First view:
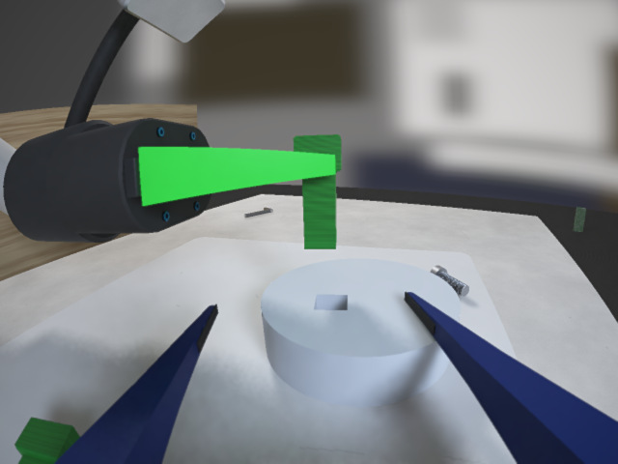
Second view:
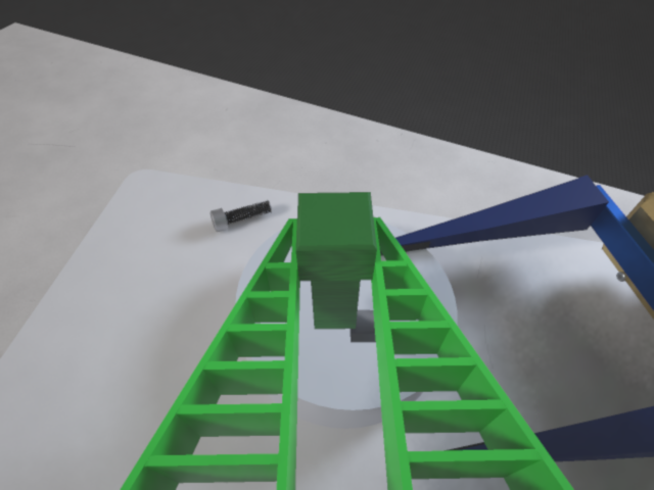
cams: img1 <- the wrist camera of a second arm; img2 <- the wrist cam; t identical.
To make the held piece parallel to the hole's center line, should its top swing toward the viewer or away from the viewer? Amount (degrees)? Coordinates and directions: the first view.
Toward, 3.8 degrees
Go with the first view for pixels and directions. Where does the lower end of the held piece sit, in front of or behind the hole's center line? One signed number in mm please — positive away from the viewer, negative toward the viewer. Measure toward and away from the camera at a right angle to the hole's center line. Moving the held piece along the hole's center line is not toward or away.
16
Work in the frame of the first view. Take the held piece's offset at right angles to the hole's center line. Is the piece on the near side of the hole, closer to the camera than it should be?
No
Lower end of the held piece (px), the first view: (321, 245)
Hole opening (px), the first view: (331, 302)
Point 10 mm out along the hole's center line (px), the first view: (331, 282)
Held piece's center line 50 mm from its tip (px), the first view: (318, 140)
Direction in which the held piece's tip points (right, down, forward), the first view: [0.03, 0.98, 0.21]
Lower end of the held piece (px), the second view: (334, 310)
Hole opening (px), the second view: (367, 325)
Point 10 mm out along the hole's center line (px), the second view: (370, 314)
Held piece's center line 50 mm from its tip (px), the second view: (335, 221)
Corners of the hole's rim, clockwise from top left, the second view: (348, 309), (383, 310), (386, 342), (350, 342)
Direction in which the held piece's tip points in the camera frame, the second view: [0.01, 0.61, 0.79]
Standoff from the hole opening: 22 mm
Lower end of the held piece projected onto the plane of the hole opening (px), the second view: (330, 337)
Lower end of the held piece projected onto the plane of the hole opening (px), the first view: (322, 287)
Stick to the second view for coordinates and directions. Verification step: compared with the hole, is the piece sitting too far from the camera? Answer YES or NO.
NO
